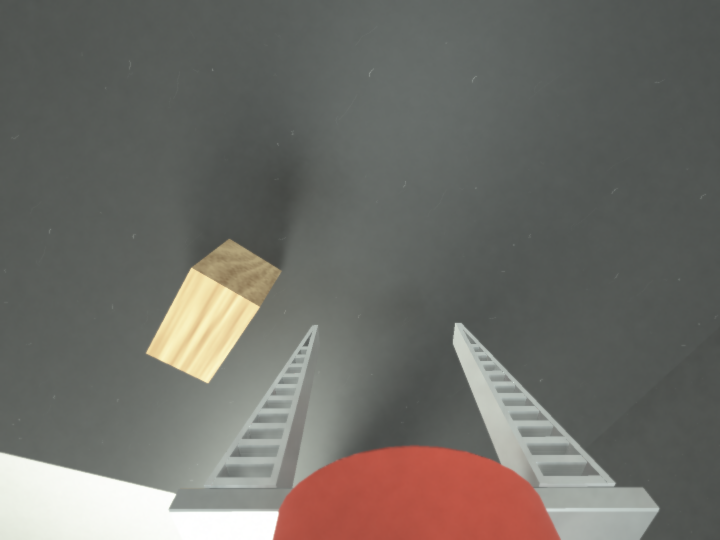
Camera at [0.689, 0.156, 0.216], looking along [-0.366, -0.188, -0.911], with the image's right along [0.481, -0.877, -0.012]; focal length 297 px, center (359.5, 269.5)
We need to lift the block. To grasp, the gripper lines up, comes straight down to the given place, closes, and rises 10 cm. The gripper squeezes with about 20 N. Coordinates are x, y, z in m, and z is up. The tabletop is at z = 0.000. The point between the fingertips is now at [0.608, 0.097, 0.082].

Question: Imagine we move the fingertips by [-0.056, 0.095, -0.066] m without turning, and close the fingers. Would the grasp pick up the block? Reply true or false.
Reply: true

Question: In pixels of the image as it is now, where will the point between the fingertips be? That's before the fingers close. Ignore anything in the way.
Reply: [234, 284]

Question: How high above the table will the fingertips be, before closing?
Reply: 0.016 m
